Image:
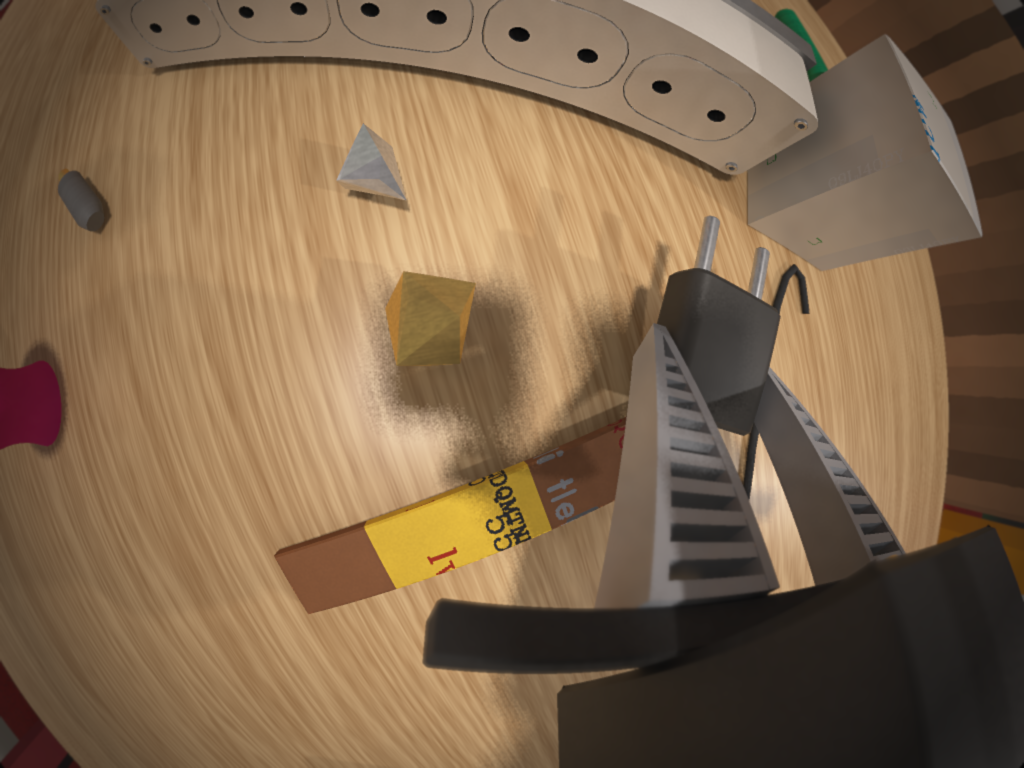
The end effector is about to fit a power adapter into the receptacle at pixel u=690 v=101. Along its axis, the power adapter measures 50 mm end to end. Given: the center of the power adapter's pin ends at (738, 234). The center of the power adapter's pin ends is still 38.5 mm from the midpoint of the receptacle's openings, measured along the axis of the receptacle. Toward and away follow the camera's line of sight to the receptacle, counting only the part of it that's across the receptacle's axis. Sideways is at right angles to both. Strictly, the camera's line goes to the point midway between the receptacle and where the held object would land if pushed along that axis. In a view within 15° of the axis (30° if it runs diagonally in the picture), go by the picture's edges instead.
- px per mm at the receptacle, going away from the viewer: 2.3
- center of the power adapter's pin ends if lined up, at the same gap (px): (685, 209)
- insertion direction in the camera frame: [0.21, -0.98, 0.01]
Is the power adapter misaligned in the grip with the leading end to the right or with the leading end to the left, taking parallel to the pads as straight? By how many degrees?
right, 3°
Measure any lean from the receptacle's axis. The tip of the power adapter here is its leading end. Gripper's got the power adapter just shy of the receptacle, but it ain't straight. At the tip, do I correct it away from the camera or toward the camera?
Away
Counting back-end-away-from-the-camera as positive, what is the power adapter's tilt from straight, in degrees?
3 degrees
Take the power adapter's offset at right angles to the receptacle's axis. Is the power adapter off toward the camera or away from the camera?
away from the camera
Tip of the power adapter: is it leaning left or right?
Right.
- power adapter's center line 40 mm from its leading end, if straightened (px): (723, 383)
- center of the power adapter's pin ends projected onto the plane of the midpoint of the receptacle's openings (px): (738, 127)
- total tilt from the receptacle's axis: 7°
